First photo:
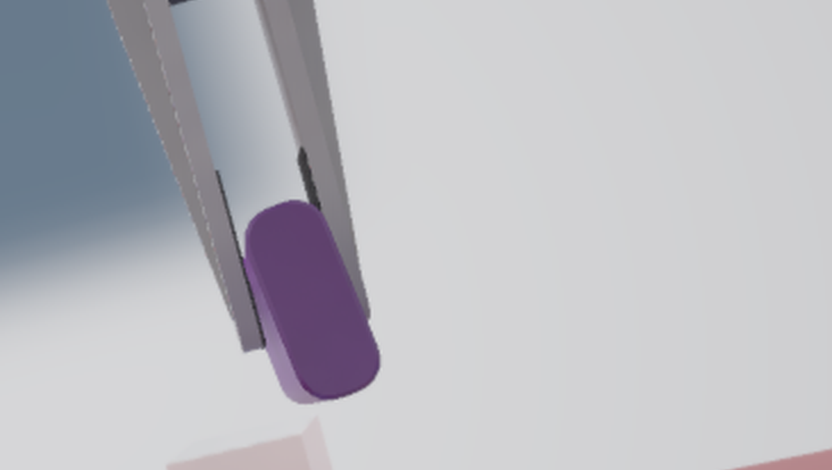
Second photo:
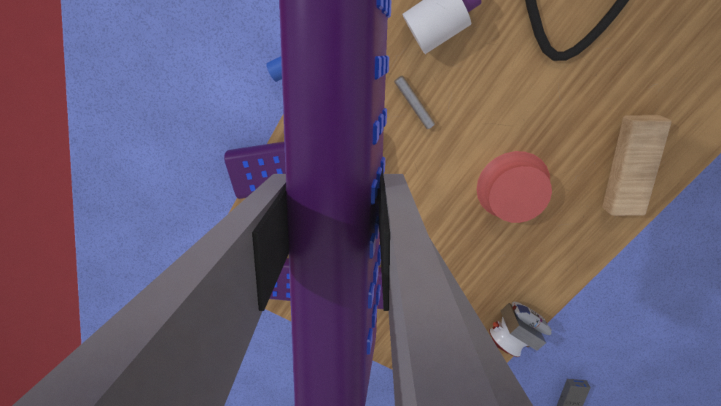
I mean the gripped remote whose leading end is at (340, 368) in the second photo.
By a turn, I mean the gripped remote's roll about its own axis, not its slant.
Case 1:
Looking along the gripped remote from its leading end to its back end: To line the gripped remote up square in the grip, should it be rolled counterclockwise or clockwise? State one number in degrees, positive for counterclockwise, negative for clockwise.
-6.5
